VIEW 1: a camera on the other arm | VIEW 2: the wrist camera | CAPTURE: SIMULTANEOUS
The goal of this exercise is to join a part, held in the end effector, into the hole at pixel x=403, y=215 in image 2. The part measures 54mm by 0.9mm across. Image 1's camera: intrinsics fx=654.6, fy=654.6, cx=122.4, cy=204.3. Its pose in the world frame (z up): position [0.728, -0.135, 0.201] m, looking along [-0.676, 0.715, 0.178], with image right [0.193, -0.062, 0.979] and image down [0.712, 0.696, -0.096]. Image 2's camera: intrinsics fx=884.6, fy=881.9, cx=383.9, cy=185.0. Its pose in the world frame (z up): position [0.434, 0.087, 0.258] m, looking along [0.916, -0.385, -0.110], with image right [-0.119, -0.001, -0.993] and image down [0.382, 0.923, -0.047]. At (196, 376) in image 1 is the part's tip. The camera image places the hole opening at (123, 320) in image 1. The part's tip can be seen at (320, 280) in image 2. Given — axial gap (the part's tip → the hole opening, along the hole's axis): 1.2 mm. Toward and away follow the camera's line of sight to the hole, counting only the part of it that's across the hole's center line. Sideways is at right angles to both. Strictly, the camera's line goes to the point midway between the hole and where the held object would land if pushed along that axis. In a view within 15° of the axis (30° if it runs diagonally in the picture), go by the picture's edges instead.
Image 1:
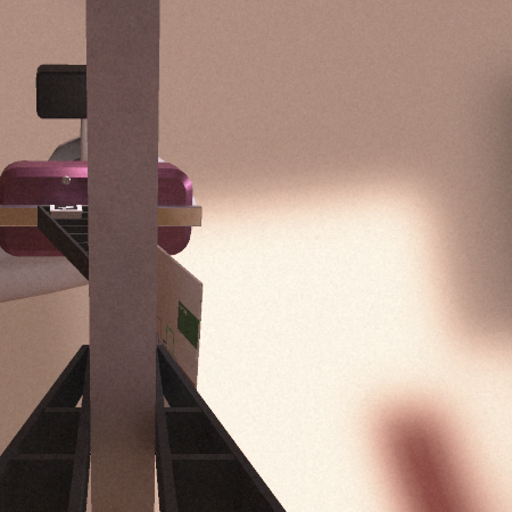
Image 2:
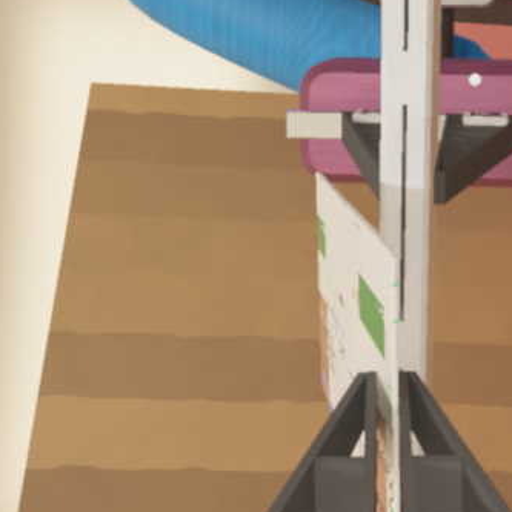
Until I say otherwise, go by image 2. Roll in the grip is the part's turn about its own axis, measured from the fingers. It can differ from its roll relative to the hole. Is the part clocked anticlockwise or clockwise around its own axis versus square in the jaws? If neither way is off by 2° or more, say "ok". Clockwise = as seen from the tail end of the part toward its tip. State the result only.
ok
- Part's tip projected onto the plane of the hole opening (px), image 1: (196, 378)
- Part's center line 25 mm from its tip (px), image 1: (164, 337)
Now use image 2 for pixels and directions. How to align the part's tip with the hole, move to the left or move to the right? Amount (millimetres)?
Right, 11.8 mm
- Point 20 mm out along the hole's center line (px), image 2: (396, 236)
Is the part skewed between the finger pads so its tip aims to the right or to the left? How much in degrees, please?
Left, 12°
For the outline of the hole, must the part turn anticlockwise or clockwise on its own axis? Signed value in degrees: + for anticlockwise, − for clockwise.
-1
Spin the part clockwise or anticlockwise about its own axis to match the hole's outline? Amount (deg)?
Clockwise, 1°
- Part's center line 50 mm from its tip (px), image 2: (355, 346)
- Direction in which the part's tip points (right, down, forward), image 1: [0.30, 0.24, -0.92]
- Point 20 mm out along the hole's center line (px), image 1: (123, 295)
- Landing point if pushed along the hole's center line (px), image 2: (321, 278)
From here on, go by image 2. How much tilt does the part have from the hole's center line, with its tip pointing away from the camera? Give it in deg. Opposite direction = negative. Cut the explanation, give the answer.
+9
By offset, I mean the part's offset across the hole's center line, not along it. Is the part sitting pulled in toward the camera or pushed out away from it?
Pushed out away from the camera, 23.4 mm.
